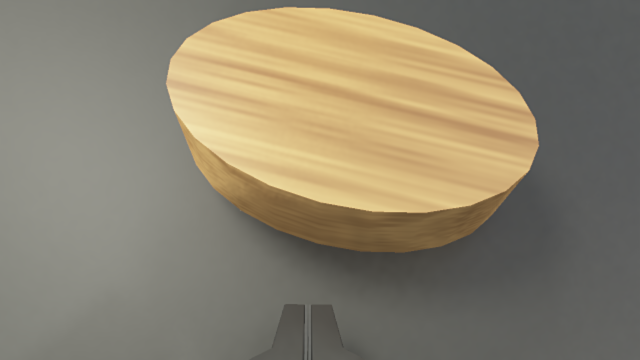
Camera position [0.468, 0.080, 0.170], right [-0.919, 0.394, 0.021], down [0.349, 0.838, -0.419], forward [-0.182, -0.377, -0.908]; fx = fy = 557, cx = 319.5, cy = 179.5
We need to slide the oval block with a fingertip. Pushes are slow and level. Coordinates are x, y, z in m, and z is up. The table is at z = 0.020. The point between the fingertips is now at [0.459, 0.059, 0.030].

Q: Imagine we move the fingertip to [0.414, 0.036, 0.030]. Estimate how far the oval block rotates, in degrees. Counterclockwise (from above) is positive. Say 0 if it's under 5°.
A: 27
